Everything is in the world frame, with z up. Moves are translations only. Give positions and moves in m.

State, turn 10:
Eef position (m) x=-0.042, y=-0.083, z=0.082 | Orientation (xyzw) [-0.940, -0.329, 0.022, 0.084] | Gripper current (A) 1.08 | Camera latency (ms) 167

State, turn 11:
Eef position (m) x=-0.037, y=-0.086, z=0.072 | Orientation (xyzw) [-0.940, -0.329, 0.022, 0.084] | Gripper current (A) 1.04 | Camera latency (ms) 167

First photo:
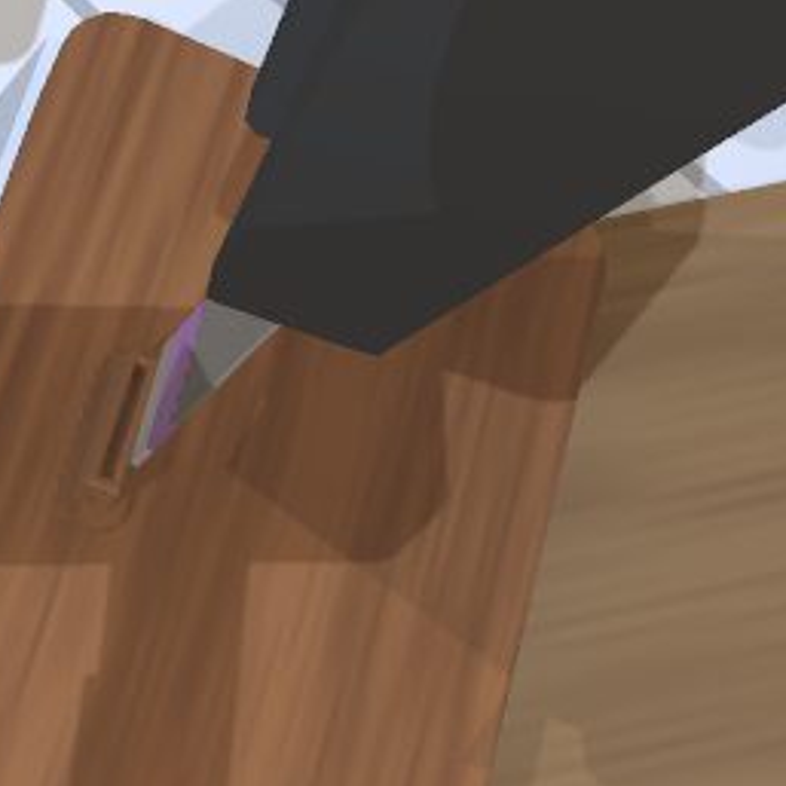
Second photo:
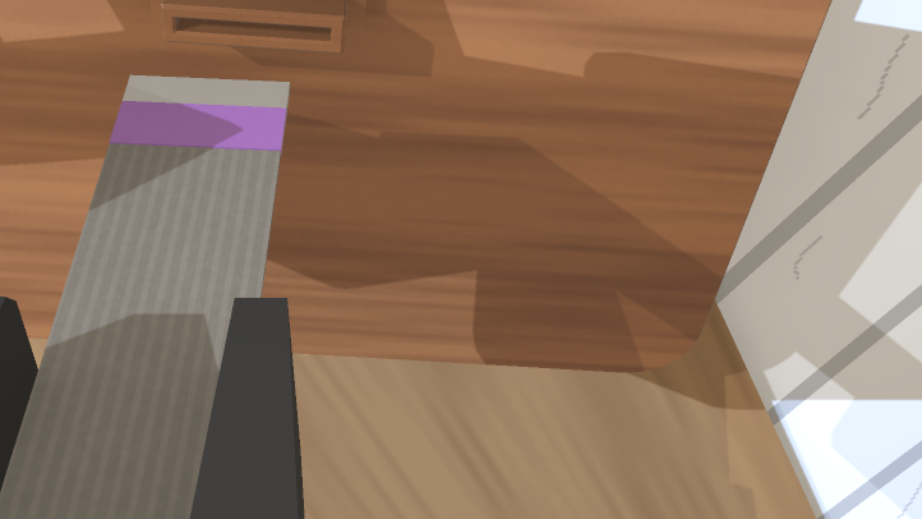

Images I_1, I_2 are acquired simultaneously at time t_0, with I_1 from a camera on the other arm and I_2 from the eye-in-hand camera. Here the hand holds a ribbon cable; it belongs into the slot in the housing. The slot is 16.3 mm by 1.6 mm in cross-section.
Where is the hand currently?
x=-0.037, y=-0.086, z=0.072
